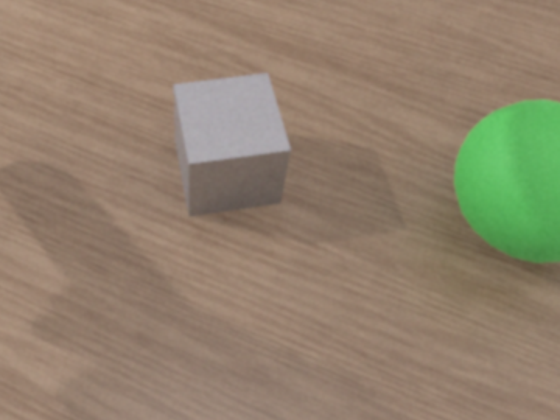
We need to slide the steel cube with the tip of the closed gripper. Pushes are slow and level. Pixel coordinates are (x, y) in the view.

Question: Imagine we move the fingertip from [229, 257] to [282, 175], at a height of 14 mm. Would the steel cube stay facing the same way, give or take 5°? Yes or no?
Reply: No
